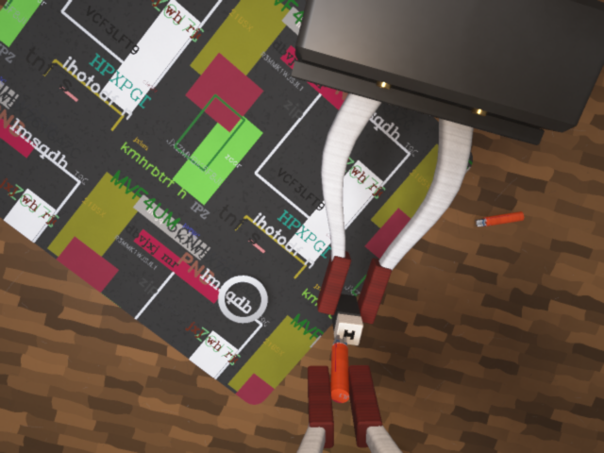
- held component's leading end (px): (339, 339)
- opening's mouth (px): (349, 334)
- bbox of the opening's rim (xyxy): [342, 329, 355, 339]
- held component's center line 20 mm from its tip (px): (339, 373)
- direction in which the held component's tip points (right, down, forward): [0.08, -0.35, 0.93]
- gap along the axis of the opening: 0.61 cm
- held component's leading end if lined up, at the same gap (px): (350, 343)
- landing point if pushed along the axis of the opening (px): (338, 330)

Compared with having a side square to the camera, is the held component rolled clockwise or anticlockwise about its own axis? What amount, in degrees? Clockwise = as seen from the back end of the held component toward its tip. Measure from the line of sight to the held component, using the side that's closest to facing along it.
21 degrees clockwise

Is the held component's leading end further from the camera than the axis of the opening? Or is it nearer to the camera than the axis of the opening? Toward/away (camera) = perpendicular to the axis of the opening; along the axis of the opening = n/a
nearer

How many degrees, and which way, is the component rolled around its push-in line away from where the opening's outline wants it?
10° clockwise.

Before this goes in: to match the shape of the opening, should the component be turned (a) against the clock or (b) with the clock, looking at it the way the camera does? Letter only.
a

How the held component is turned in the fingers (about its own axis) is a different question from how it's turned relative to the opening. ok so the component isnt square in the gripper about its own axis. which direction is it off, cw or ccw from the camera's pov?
cw

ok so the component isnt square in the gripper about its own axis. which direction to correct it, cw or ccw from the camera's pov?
ccw

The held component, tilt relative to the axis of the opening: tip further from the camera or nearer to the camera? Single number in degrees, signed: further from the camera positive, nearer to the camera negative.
2

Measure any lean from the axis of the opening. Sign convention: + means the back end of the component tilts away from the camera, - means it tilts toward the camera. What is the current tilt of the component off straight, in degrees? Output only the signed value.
-2

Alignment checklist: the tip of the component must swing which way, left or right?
left

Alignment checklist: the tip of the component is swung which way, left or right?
right

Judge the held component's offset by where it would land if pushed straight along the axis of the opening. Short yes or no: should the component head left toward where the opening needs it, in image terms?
No

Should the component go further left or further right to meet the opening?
right
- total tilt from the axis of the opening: 5 degrees
